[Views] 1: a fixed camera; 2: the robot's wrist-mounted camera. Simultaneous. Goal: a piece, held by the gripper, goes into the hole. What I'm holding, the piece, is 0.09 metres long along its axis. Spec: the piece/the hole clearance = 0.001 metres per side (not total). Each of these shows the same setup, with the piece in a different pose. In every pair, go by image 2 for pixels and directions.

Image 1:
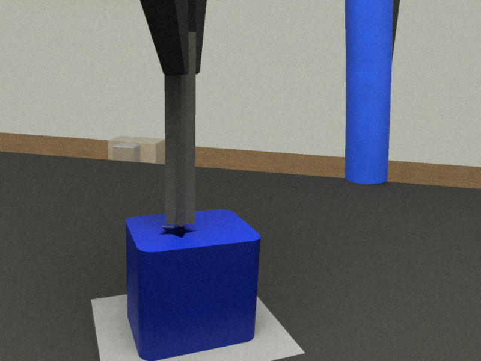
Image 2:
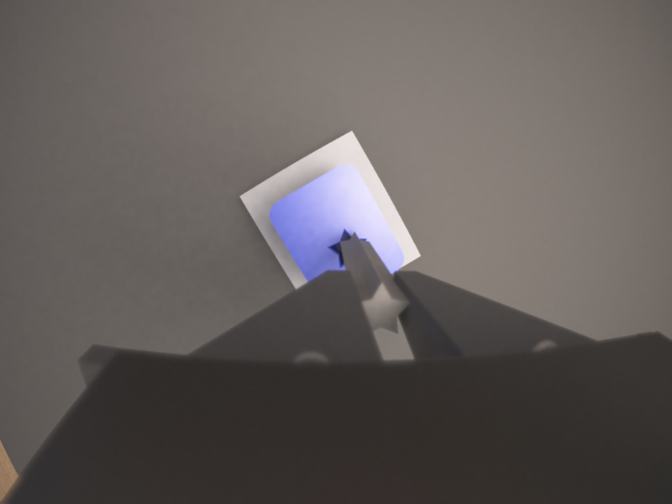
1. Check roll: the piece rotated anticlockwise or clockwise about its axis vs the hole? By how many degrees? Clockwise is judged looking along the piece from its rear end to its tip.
clockwise, 11°

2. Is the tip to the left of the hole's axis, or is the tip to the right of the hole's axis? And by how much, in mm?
right, 2.4 mm

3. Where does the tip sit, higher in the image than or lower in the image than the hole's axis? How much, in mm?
higher, 2.3 mm

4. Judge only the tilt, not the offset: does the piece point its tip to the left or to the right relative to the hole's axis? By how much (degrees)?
right, 2°

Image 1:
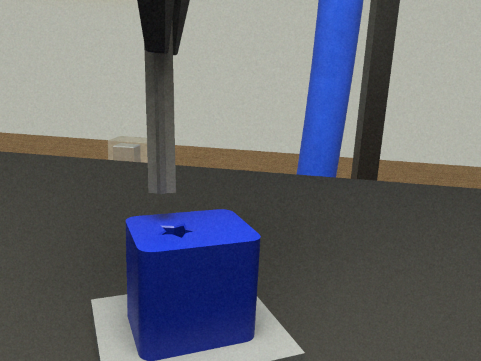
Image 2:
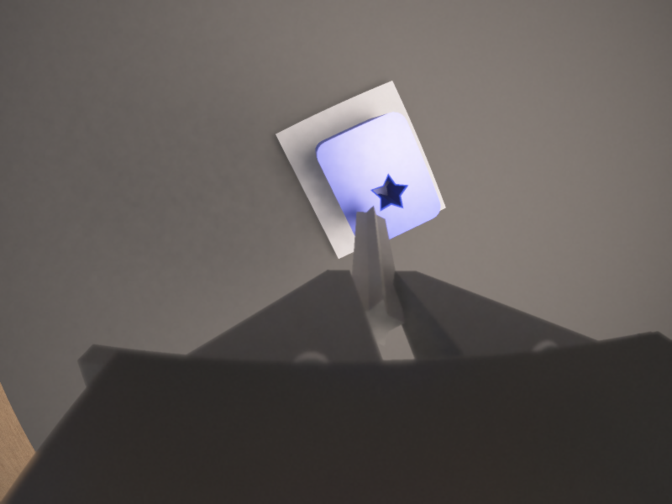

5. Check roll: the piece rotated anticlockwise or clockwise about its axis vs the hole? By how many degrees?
clockwise, 20°

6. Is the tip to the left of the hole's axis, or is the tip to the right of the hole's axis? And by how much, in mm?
left, 13.1 mm

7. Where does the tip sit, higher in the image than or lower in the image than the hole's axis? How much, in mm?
lower, 10.1 mm

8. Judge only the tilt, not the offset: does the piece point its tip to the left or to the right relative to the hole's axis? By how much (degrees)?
right, 8°

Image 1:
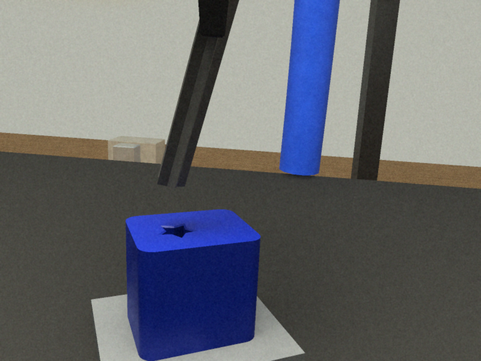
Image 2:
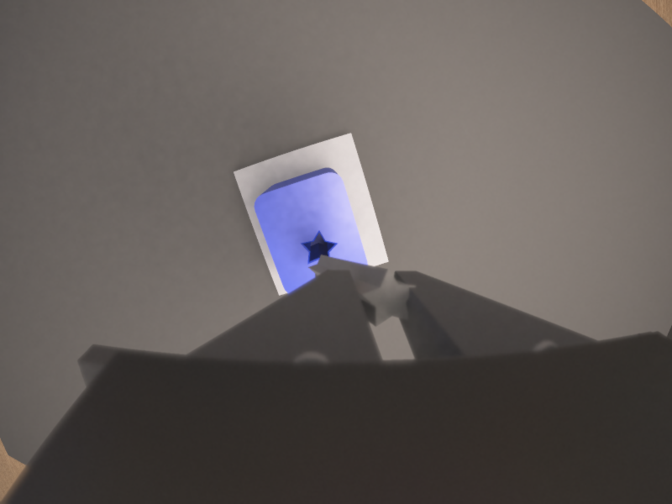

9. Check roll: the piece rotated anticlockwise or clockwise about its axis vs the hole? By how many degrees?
anticlockwise, 5°

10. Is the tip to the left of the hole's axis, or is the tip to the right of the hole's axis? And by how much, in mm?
right, 1.4 mm

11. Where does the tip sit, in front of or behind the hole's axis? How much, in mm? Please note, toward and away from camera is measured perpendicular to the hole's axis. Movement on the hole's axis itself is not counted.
behind, 3.6 mm

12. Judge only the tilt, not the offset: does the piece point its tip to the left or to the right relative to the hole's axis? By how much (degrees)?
left, 10°
